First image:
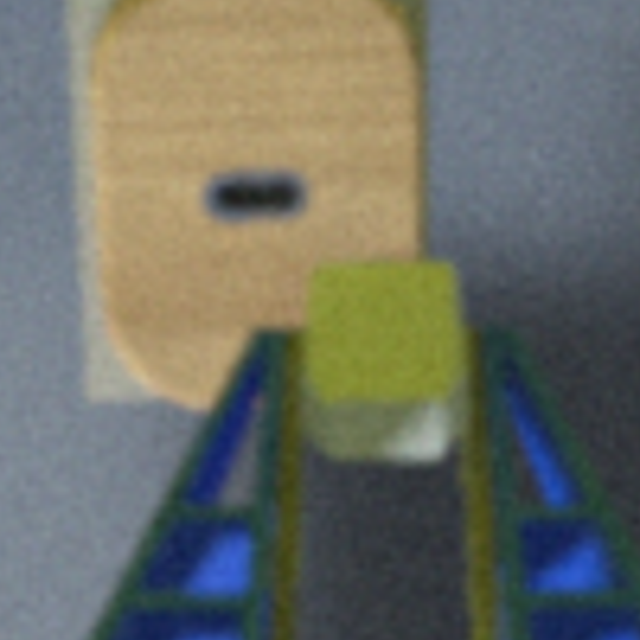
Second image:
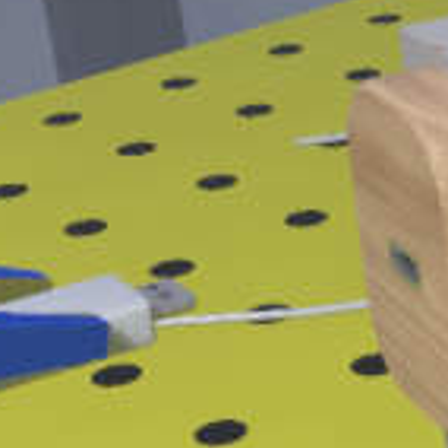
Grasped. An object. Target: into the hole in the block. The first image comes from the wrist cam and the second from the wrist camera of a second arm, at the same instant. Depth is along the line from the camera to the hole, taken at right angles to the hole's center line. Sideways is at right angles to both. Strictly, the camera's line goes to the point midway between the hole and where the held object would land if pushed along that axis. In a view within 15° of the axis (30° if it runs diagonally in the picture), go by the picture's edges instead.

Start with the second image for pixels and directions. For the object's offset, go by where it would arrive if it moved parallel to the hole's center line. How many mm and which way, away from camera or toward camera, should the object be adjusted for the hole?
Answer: 8 mm toward the camera.
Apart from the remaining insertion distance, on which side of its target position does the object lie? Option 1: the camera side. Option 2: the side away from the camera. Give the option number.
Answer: 2
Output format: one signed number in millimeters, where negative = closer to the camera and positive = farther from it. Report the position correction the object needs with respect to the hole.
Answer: -8
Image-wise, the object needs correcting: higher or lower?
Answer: Lower
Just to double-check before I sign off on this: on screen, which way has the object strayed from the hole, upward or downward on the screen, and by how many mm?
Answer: Upward, 4 mm
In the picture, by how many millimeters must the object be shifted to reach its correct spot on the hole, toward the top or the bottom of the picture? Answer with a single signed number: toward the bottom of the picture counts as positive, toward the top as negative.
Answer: +4 mm
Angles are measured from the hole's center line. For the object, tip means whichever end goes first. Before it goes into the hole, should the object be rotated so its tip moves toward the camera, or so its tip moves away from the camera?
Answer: It should be rotated so its tip moves toward the camera.
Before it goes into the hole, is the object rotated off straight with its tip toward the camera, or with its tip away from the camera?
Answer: It's rotated with its tip away from the camera.
